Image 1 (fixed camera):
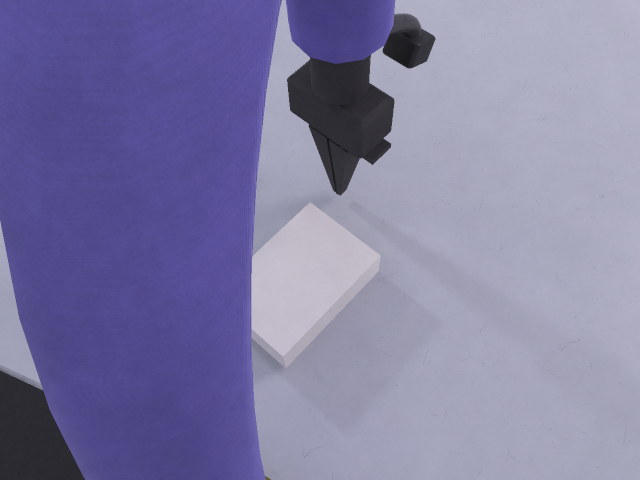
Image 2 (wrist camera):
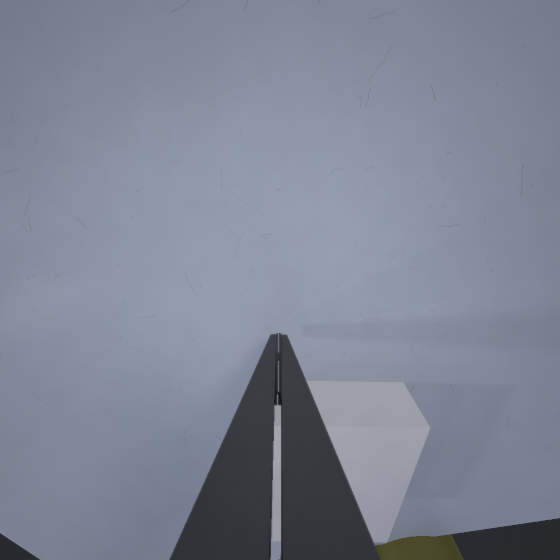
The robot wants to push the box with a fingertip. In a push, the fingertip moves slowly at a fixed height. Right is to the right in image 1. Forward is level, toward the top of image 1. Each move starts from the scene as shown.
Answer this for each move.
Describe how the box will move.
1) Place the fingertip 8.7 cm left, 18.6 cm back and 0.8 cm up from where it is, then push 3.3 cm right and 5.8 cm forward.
It slides along with almost no turn.
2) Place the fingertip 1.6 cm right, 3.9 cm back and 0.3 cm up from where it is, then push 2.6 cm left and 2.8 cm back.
It slides along with almost no turn.
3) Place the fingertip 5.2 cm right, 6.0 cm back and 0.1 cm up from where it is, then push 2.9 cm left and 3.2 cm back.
It slides, and turns clockwise by about 10° (seen from above).
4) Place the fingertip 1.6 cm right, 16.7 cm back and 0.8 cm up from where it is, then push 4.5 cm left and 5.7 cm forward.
It slides along with almost no turn.
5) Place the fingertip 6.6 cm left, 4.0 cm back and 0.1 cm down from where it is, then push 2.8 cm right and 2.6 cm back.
It slides, and turns clockwise by about 10° (seen from above).
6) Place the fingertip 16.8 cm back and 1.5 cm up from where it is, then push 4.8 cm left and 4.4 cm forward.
It slides, and turns clockwise by about 20° (seen from above).
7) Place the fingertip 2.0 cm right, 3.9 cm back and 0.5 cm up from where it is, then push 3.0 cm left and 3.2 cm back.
It slides along with almost no turn.
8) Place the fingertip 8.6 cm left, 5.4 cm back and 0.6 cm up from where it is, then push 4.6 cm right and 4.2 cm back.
It slides along with almost no turn.
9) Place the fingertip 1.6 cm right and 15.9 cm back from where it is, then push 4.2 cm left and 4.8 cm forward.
It slides along with almost no turn.
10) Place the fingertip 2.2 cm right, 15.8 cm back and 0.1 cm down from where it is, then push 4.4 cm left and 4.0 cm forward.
It slides along with almost no turn.
